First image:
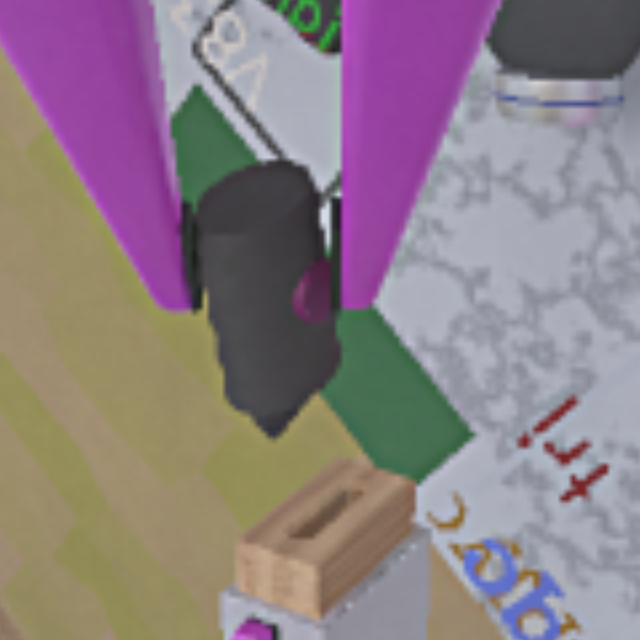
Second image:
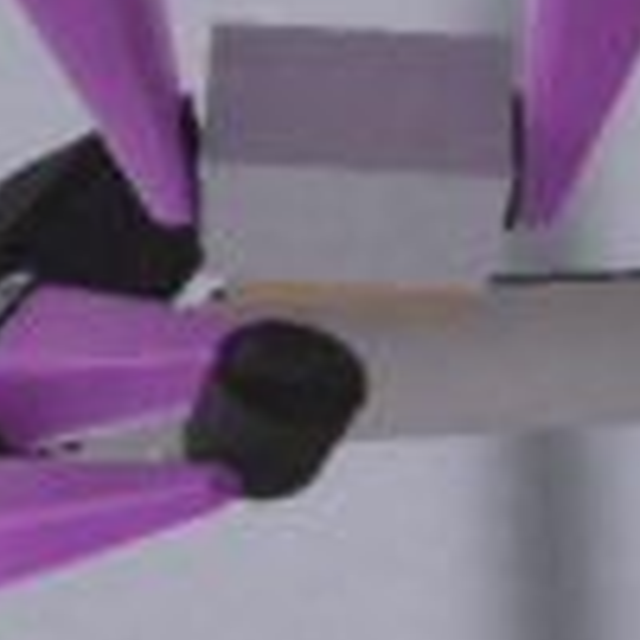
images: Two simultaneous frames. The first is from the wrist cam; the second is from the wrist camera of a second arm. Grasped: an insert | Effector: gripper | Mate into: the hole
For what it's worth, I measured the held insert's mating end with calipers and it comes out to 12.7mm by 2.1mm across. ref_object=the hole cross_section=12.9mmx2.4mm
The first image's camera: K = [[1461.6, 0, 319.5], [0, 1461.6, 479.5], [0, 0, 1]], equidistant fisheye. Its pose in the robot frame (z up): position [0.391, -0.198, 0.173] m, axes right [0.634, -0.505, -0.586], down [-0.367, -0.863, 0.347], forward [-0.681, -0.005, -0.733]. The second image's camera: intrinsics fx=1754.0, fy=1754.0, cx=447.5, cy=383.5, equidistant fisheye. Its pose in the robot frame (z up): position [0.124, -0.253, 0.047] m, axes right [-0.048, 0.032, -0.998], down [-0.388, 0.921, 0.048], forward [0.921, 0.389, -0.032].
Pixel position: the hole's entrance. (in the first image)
(328, 509)
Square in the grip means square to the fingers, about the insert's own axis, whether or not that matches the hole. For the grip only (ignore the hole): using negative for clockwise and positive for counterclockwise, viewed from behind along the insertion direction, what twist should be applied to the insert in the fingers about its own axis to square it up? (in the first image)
28°
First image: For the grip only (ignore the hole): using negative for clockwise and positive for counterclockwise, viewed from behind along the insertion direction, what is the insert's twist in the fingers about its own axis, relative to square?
-28°
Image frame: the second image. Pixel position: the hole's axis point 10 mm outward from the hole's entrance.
(339, 308)
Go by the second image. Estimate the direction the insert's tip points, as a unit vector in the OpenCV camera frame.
[0.30, -0.42, -0.86]
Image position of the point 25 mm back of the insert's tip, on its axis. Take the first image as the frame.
(257, 218)
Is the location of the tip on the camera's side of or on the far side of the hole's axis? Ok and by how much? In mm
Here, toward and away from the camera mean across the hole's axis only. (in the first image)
camera's side, 1.1 mm
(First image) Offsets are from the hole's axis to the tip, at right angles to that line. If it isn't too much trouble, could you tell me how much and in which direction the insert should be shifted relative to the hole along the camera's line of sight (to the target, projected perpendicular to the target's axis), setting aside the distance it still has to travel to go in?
1.1 mm away from the camera
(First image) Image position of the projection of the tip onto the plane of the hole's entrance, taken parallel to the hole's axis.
(294, 514)
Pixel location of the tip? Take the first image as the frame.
(291, 413)
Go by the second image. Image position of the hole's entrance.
(344, 256)
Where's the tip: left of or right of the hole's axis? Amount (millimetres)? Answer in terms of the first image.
left, 4.0 mm
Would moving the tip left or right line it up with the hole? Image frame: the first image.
right
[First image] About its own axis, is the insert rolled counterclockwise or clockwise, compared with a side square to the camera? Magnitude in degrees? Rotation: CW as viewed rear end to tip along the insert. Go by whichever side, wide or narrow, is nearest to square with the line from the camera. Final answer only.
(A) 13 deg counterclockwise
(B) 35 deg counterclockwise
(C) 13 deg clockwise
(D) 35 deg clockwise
D
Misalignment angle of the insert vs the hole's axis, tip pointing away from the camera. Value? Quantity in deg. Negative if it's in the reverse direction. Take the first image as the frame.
10
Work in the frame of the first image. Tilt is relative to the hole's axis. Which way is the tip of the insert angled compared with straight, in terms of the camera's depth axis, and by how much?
Away from the camera, 10°
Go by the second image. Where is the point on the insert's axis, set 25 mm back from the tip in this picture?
(253, 446)
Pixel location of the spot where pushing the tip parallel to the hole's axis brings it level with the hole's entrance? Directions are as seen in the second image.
(309, 280)
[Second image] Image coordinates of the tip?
(305, 346)
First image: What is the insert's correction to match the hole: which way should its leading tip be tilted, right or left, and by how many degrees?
Left, 7 degrees
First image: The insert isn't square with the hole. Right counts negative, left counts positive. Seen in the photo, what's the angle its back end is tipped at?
7°
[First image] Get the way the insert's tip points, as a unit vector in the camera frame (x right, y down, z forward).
[0.12, 0.75, 0.65]
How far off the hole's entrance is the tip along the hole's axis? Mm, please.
13.2 mm
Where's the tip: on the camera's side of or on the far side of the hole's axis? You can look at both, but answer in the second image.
camera's side
